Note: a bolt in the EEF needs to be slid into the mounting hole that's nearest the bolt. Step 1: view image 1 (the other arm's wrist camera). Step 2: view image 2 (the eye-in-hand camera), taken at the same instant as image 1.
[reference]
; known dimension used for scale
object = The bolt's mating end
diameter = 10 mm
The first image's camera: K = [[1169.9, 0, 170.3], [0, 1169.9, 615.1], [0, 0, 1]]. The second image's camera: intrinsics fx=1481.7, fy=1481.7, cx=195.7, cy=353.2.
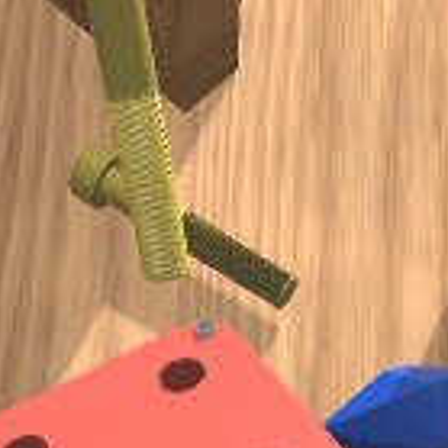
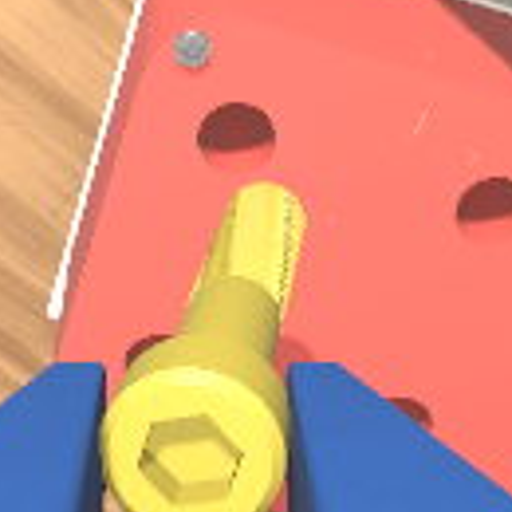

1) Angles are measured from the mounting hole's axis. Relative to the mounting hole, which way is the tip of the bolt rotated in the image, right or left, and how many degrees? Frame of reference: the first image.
Left, 3 degrees

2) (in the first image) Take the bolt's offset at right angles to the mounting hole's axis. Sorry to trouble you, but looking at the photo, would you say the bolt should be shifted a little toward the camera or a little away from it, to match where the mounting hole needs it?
away

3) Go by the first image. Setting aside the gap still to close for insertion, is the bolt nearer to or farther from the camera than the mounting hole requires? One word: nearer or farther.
nearer

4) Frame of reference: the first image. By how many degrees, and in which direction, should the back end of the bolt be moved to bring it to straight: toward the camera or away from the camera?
11°, toward the camera

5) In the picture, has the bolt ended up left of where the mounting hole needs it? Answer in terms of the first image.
No

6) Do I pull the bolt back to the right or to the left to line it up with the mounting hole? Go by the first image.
left
